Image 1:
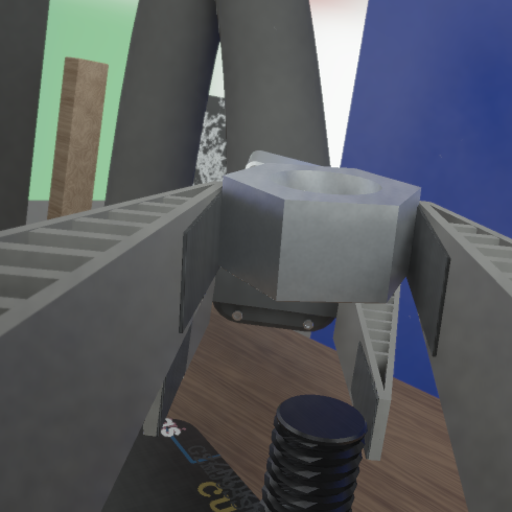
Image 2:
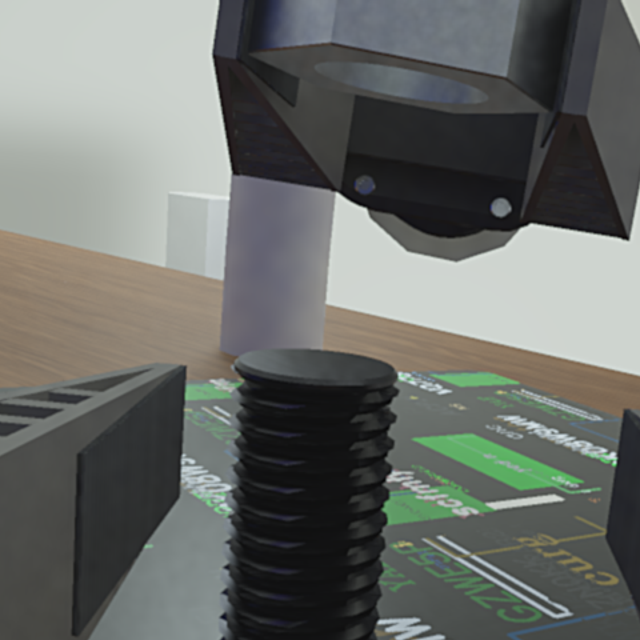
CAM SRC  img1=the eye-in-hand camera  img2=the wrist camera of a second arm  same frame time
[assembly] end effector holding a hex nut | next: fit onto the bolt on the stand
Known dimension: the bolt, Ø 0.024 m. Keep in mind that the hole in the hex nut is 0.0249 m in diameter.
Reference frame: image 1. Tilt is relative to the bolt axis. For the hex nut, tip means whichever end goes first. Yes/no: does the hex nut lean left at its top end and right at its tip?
yes

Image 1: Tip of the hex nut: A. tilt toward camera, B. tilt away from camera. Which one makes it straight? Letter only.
A

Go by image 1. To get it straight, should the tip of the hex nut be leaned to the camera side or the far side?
Lean it 6° to the camera side.

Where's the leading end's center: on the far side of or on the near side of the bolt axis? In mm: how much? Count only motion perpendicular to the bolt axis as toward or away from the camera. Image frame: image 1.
near side, 9.9 mm

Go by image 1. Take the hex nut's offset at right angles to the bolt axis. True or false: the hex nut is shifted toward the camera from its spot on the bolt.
True
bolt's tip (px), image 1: [322, 415]
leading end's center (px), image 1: [316, 269]
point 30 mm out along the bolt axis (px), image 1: [342, 301]
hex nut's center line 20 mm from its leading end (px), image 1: [325, 183]
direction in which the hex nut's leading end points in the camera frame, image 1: [-0.10, 0.97, 0.22]
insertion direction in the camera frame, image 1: [-0.17, 0.98, 0.13]
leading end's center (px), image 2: [401, 83]
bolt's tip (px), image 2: [317, 363]
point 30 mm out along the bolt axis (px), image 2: [332, 144]
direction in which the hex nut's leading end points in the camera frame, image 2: [-0.16, 0.98, 0.12]
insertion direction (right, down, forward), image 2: [-0.09, 0.97, 0.21]
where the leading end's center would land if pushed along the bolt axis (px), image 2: [379, 357]
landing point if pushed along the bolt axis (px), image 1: [289, 429]

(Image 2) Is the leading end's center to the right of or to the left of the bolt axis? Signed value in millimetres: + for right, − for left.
8.8

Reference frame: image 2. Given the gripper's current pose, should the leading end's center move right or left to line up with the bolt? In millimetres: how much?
left, 8.8 mm

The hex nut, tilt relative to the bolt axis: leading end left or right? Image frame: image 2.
left

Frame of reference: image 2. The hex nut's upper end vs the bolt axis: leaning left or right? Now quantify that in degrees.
right, 5°
